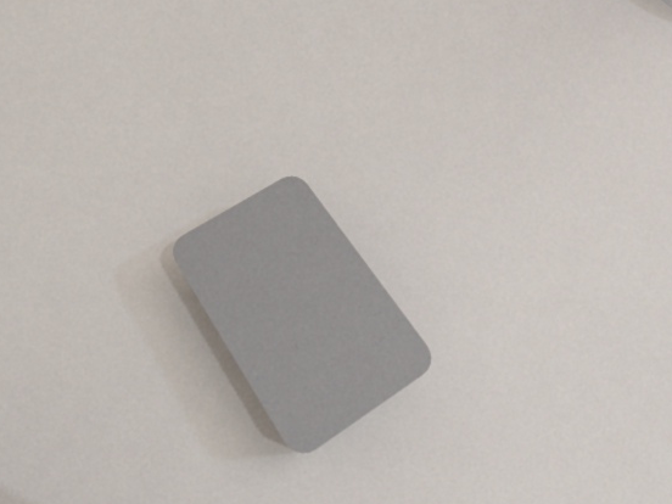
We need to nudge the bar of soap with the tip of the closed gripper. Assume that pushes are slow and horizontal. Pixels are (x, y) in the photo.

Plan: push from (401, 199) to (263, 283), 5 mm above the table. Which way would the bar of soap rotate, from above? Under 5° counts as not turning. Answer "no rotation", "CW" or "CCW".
CCW

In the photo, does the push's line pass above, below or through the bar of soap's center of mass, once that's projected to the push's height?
Above it

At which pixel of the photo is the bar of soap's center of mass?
(297, 310)

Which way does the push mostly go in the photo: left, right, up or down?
left
